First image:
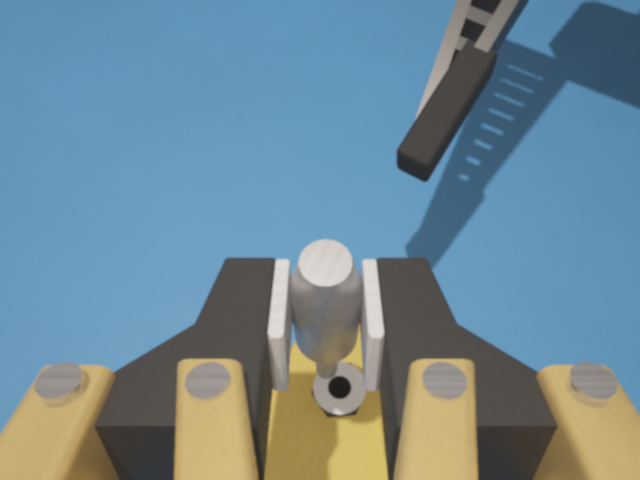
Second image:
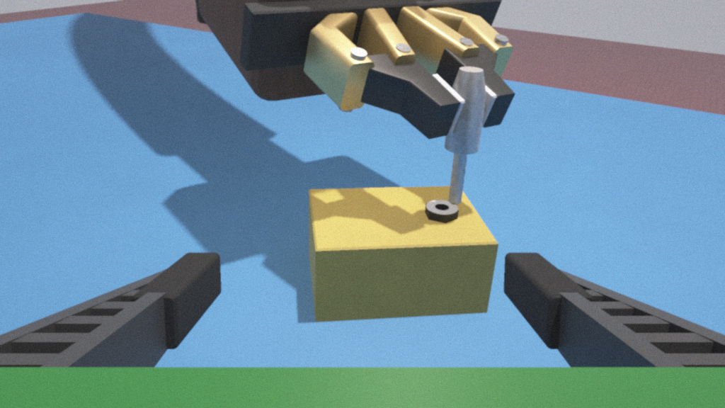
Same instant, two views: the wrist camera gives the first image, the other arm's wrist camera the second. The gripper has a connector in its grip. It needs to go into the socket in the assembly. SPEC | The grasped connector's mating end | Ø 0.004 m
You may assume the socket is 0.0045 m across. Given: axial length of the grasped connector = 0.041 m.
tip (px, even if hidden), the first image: (326, 369)
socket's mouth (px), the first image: (339, 387)
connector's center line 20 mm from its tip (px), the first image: (326, 328)
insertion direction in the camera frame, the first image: [0.00, 0.53, 0.85]
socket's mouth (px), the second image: (442, 207)
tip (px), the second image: (454, 202)
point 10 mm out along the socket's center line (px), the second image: (445, 177)
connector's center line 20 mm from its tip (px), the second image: (462, 141)
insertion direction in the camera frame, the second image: [-0.04, 0.89, 0.45]
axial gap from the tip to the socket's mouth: 2.2 mm
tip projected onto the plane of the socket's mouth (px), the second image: (453, 209)
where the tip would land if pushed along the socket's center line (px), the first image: (326, 373)
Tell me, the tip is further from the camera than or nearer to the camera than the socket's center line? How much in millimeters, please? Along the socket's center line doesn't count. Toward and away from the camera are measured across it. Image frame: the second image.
0.3 mm nearer
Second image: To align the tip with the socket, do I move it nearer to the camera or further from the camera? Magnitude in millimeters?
0.3 mm further
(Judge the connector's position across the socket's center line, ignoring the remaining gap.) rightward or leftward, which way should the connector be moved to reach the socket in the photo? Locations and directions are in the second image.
leftward
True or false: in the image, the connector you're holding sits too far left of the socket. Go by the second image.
False
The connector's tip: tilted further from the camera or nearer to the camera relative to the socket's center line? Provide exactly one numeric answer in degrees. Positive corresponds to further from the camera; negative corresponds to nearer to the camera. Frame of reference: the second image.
0
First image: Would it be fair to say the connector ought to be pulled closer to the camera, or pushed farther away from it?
pulled
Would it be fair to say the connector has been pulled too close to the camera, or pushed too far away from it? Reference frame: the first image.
pushed
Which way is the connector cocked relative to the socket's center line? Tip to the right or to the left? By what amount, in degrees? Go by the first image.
0°
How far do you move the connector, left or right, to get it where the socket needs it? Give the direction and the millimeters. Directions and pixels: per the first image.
2.6 mm right
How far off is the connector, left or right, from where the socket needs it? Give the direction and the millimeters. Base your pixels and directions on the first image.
2.6 mm left
